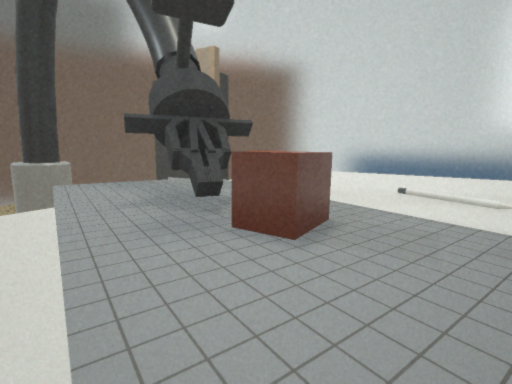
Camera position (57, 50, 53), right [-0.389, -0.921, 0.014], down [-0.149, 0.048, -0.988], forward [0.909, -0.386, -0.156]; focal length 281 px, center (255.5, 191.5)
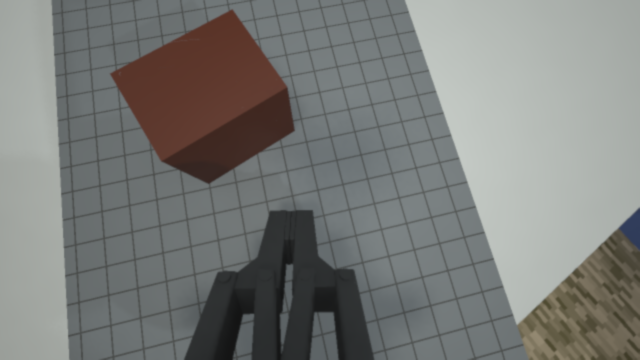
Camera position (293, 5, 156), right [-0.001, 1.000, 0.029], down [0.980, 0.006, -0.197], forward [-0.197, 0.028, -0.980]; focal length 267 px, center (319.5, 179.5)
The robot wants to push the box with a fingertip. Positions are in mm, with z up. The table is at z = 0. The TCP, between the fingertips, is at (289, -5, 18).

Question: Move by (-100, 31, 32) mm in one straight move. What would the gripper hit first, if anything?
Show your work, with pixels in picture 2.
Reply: Path of the gripper's tip: (292, 223) to (358, 6)
Height above the table: 18 mm to 50 mm
Nothing is in the way.
Answer: Nothing
